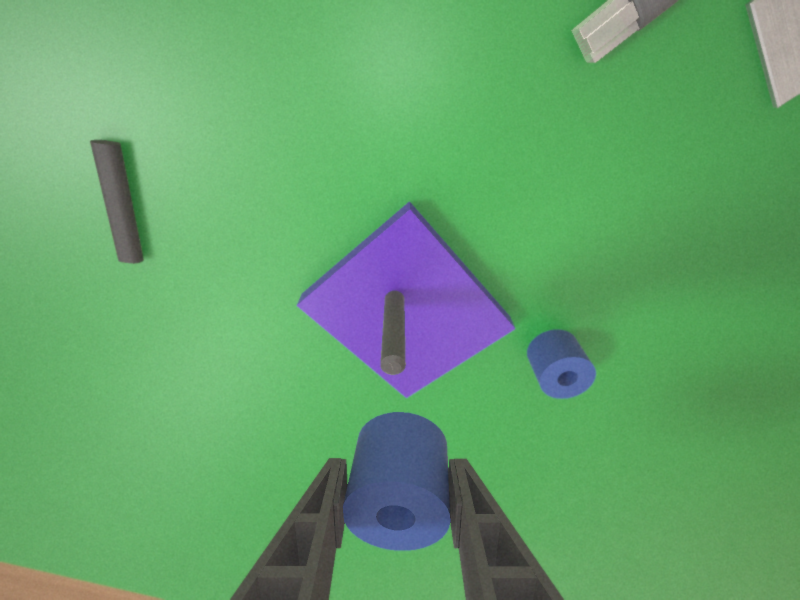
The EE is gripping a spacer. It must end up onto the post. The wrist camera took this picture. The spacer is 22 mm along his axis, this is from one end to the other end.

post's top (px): [392, 368]
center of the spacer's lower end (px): [402, 445]
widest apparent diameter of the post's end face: 17 px
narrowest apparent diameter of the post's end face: 13 px
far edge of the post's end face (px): [392, 374]
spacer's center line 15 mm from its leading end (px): [398, 492]
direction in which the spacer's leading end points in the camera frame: [0.07, -0.46, 0.89]
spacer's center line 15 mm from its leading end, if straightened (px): [402, 495]
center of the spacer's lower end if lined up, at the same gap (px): [391, 431]
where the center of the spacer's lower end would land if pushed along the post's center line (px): [401, 381]

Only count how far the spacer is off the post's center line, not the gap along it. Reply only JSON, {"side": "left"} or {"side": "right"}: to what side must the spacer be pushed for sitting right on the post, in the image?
{"side": "left"}

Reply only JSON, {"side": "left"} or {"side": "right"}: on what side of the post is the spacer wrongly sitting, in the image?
{"side": "right"}

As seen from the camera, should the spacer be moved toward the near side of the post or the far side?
near

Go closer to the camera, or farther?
Closer.

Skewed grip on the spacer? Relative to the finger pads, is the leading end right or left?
right

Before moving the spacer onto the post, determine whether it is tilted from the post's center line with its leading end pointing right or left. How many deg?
4 deg right

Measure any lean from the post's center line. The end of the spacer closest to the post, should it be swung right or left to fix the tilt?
It should be swung left.

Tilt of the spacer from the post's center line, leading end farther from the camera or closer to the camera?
farther

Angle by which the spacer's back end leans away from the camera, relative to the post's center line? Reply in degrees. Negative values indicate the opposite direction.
-3
